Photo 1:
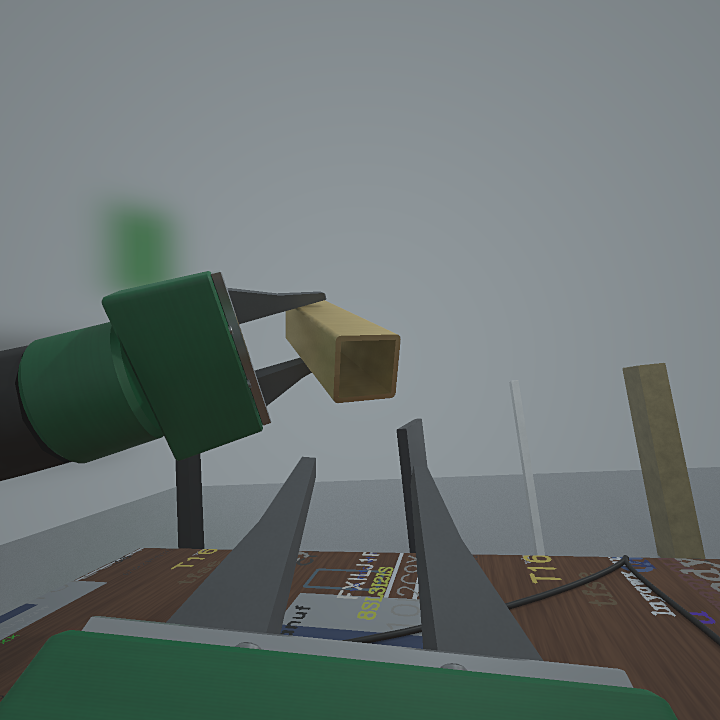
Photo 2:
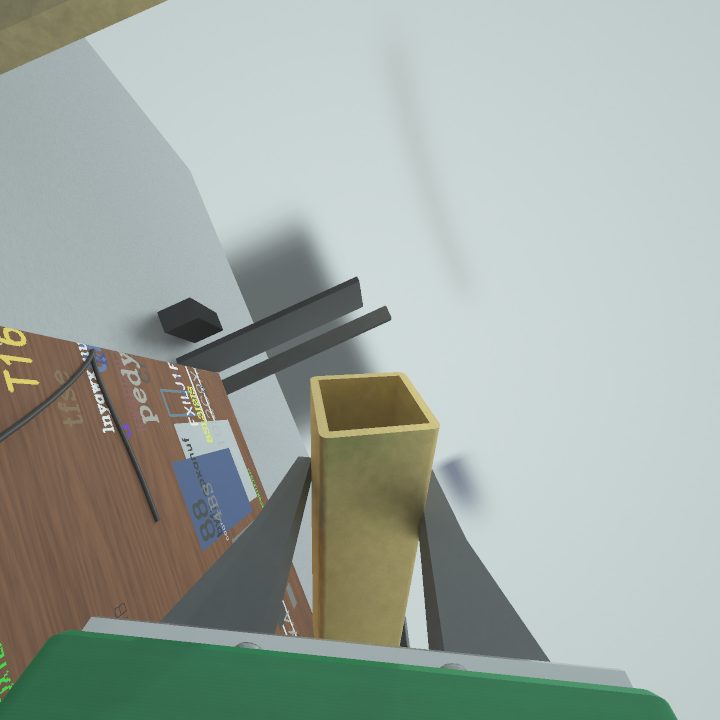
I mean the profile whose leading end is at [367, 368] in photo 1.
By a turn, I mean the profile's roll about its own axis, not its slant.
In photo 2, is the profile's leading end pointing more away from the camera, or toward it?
away
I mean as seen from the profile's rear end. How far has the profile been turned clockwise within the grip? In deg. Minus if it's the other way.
-15.4
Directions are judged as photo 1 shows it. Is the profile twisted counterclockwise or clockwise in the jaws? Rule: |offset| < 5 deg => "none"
clockwise
